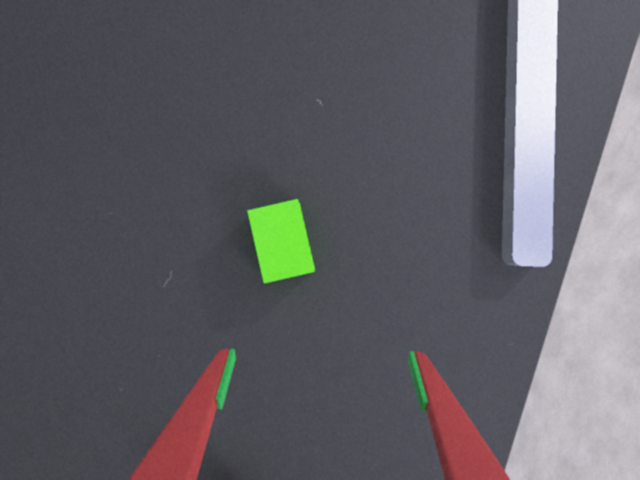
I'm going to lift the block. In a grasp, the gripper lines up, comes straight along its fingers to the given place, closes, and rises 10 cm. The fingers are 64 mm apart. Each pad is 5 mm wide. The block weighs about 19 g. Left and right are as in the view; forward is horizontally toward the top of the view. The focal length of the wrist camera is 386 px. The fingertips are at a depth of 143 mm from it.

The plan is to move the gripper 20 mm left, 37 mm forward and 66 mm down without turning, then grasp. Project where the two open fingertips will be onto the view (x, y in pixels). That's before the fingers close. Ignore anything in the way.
(225, 252) and (344, 253)

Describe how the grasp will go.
It's held firmly, and lifts cleanly.
